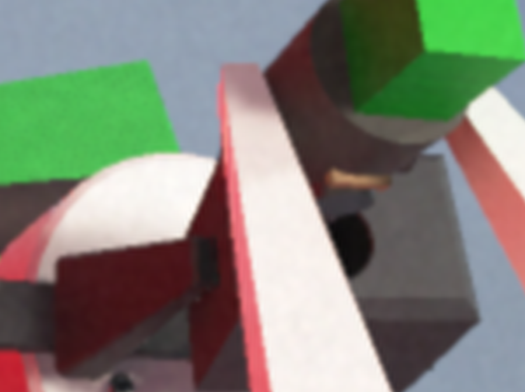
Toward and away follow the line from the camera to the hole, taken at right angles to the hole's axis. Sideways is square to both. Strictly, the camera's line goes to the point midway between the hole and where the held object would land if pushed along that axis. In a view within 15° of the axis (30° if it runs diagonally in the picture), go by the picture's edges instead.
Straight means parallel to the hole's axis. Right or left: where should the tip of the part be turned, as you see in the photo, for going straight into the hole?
right
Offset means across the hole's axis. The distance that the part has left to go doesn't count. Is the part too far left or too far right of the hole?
left
